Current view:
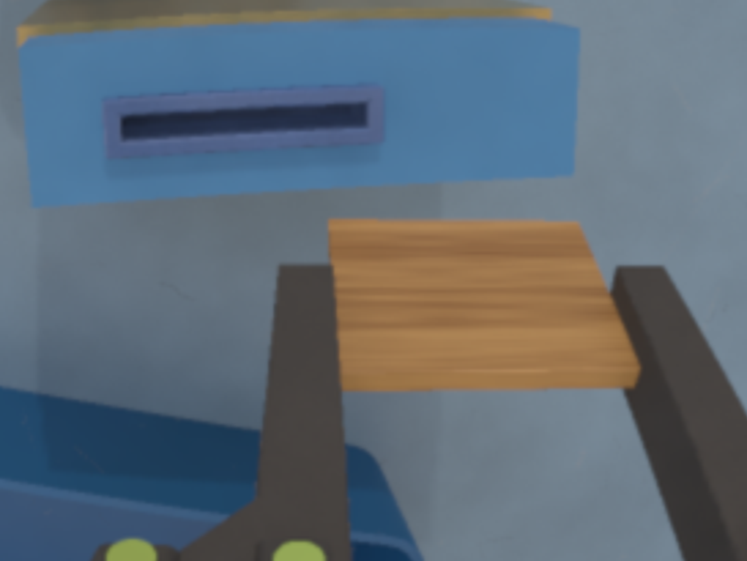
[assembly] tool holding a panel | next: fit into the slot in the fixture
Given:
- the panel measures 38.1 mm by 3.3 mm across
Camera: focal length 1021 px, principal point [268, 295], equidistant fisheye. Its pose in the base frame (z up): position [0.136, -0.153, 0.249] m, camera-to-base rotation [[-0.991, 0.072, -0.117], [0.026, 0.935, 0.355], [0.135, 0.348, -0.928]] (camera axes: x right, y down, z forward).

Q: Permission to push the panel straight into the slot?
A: Not yet. Tilt the panel's tail end 8° to the right and 15° toward the top of the picture, pivoting on its leading end. Shift the panel 29.6 mm to the left and 13.9 mm toward the top of the picture. Then push it straight in.
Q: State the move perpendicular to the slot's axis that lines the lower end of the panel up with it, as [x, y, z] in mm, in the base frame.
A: [29.2, -14.7, 0.0]
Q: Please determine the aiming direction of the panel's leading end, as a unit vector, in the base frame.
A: [-0.15, -0.26, -0.95]
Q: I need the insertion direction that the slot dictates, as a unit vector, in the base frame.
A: [0.00, 0.00, -1.00]
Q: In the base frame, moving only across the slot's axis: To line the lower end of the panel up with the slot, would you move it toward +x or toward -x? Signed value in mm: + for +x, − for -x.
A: 29.2
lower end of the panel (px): [454, 228]
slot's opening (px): [246, 121]
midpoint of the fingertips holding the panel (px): [473, 301]
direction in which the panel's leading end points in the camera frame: [0.01, -0.59, 0.81]
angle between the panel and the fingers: 0°
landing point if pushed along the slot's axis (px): [426, 202]
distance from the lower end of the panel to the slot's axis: 32.7 mm
